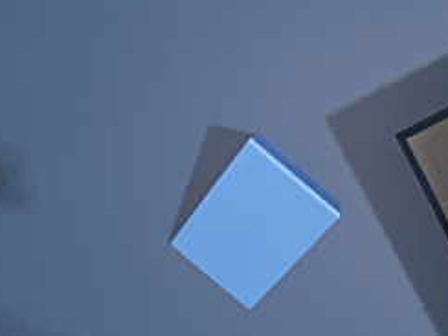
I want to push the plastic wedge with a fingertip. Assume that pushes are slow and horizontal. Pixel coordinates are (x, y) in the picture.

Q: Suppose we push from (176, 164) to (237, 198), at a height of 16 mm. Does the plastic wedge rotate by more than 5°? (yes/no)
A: no
